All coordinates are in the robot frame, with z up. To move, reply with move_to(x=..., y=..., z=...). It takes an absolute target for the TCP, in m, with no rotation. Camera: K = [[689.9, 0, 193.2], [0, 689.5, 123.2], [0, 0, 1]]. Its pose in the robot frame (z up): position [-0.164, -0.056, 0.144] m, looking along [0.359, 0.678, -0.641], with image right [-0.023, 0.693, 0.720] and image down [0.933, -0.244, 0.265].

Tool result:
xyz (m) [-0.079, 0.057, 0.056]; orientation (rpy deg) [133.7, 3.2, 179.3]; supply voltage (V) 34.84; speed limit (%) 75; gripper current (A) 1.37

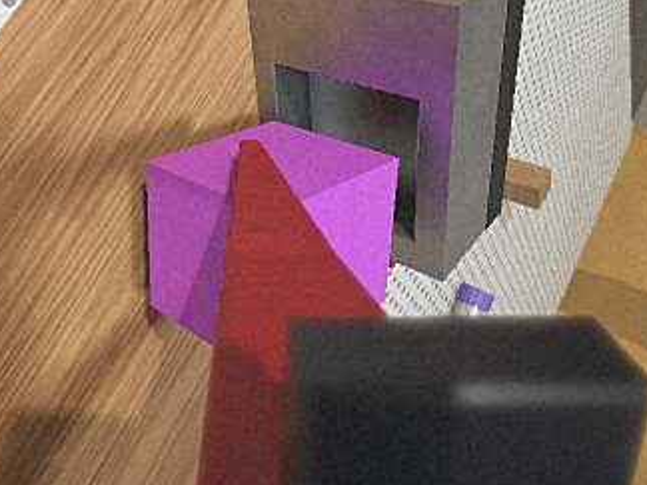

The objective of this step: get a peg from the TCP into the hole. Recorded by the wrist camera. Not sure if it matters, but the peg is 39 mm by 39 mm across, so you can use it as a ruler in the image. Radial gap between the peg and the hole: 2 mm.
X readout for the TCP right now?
-0.079 m
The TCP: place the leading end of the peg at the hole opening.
move_to(x=-0.091, y=0.068, z=0.052)
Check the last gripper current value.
1.37 A
